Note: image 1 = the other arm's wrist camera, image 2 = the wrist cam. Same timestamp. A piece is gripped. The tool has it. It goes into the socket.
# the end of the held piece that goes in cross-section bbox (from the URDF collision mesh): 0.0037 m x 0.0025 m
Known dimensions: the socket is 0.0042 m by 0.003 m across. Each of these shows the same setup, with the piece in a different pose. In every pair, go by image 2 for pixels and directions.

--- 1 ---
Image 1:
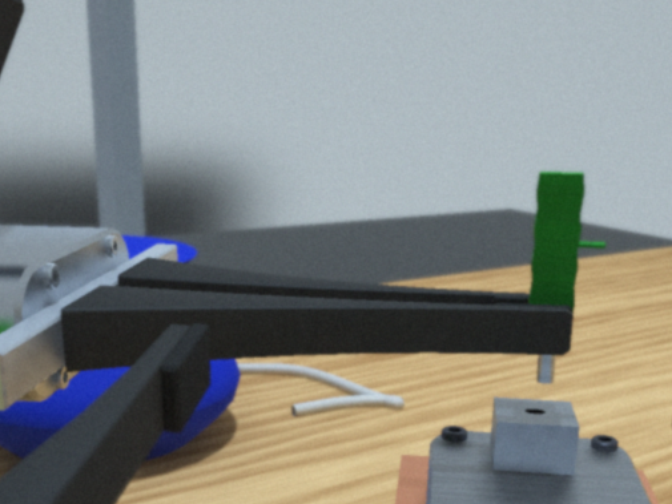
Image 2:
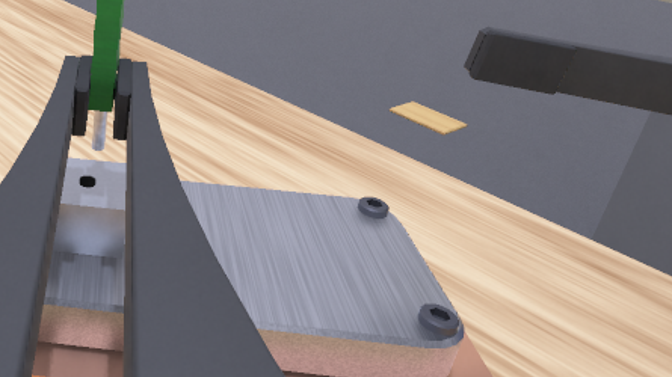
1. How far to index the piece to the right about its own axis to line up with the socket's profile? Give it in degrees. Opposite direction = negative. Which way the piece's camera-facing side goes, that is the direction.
4
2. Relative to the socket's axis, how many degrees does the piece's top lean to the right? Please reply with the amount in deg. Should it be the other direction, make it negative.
0
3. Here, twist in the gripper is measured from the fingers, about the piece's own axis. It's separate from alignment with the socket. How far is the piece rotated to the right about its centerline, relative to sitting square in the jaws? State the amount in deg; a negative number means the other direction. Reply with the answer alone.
-4
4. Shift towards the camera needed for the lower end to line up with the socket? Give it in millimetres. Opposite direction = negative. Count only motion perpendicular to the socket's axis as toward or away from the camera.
1.3
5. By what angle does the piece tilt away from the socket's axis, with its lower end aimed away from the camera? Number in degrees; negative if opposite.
1
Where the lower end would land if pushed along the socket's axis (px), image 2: (95, 178)

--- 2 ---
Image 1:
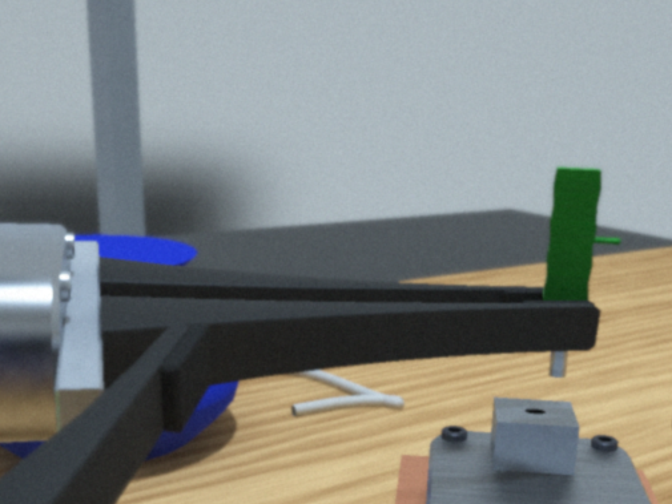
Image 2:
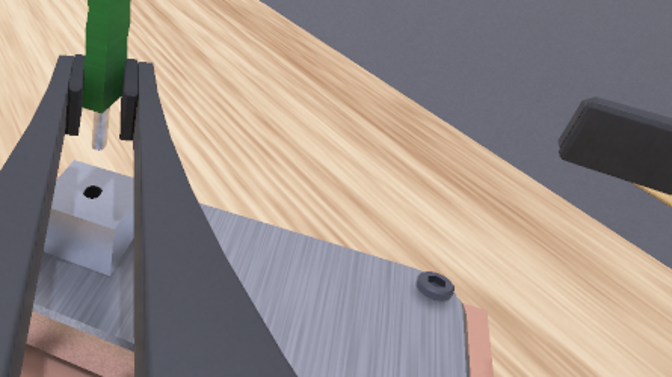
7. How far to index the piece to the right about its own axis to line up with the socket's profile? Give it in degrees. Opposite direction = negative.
4
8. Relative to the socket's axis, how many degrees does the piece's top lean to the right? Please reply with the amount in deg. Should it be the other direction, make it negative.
0
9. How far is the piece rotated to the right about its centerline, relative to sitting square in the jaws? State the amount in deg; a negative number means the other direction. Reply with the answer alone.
-24
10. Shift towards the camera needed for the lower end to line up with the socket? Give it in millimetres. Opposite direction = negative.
4.1
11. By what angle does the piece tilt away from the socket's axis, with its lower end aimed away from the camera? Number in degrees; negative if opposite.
0
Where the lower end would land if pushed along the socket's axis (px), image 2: (96, 180)

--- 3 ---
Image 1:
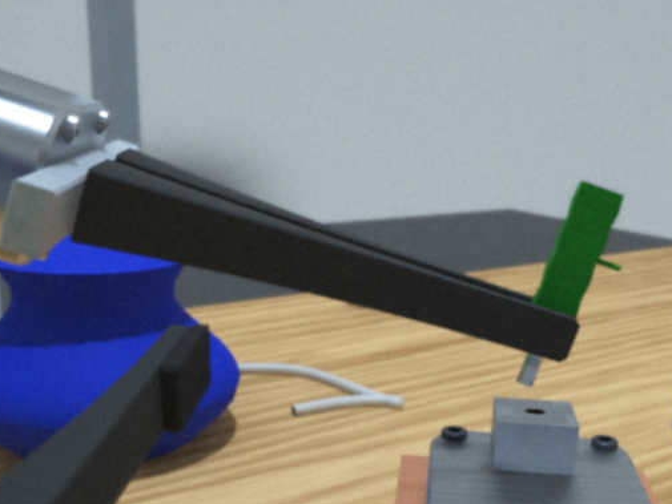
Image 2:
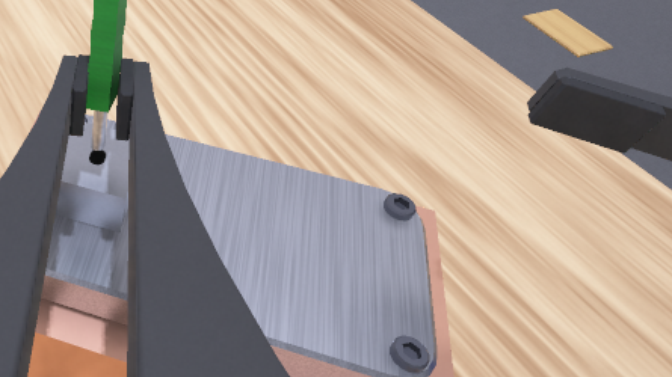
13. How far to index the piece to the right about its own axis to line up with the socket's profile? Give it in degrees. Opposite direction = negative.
-1
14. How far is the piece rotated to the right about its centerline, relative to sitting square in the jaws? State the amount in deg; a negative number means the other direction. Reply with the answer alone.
-10
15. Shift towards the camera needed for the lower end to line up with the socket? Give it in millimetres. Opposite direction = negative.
-2.9
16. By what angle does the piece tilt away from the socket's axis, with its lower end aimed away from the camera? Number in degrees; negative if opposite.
-17
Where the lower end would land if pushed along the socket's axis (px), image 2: (95, 167)

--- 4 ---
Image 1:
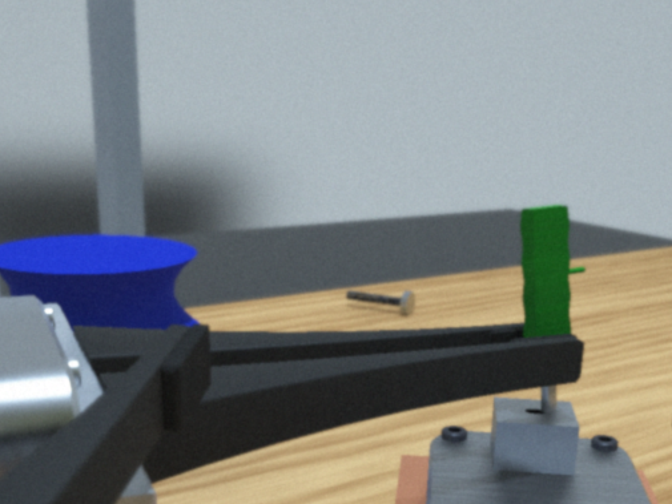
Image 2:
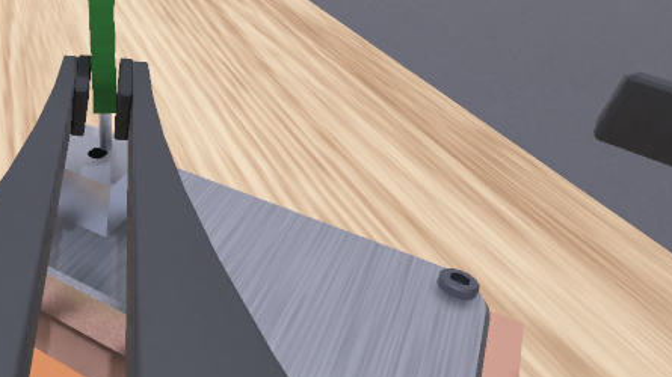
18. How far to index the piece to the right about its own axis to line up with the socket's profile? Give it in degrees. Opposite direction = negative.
-32
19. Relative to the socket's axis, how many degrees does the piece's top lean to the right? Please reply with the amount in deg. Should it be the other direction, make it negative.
-6
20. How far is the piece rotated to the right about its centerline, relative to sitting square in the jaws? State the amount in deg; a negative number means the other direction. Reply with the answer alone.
4
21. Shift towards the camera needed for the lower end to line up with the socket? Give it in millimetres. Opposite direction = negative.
2.6
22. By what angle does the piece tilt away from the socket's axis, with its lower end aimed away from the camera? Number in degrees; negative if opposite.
4
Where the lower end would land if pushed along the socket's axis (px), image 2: (105, 146)

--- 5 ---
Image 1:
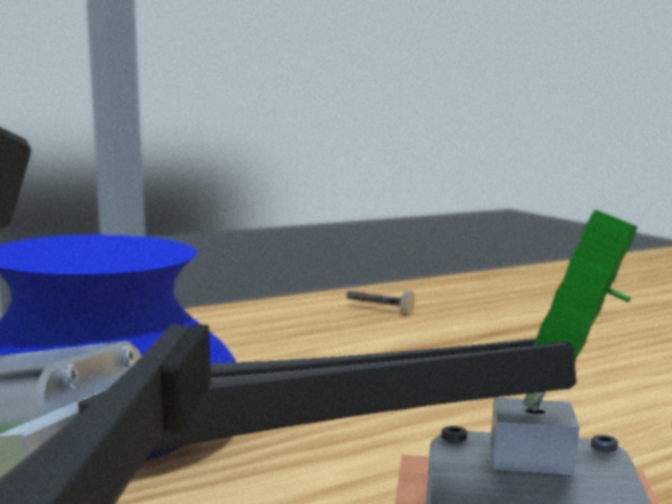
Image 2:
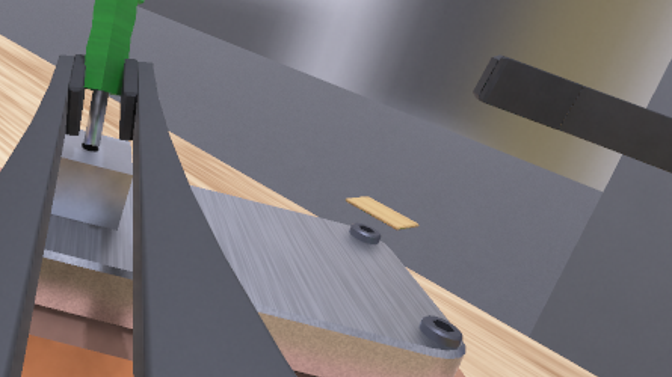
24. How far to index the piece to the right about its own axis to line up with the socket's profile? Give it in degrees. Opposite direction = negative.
29
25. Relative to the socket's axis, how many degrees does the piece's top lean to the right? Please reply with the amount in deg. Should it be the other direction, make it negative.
-5
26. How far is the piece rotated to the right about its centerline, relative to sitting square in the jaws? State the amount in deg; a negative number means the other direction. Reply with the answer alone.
-26
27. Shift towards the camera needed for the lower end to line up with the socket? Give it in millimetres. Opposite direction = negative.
-1.2
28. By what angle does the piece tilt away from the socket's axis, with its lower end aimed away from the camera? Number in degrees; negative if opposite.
-19
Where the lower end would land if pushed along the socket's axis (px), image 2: (90, 149)
